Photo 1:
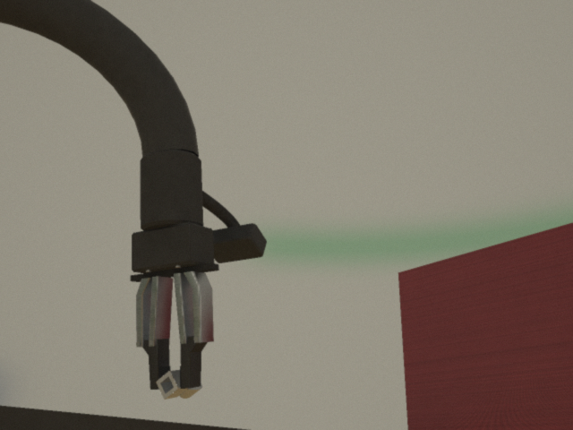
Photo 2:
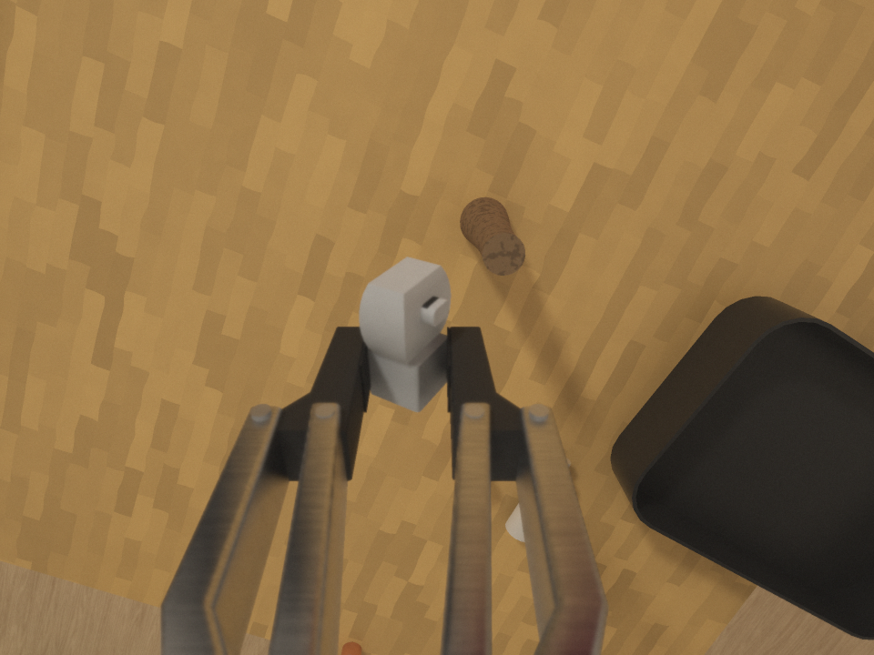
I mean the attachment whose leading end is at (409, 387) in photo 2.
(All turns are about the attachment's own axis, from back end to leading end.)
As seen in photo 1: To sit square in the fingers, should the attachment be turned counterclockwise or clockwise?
clockwise

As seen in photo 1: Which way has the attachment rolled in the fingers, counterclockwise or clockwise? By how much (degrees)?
30.4° counterclockwise

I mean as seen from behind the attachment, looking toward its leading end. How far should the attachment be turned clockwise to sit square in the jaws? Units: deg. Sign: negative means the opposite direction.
-30.4

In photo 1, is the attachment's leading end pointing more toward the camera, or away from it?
toward
